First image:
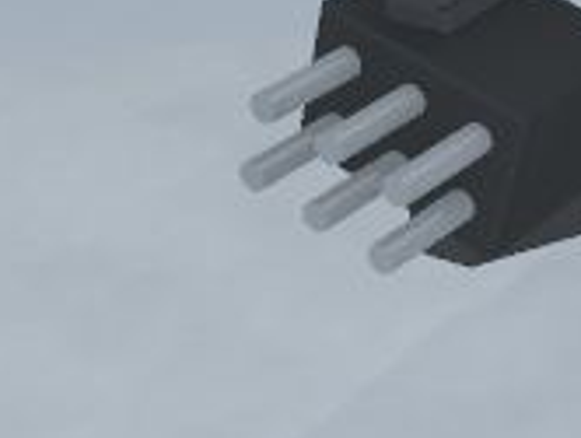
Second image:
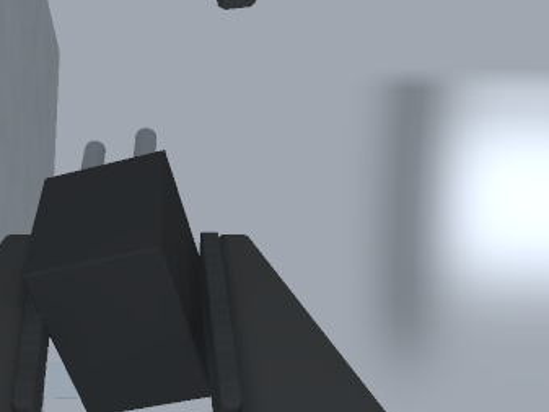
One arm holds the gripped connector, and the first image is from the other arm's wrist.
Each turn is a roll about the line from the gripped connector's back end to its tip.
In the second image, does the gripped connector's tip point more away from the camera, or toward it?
Away
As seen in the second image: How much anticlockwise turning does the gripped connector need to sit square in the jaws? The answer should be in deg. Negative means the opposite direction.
-17
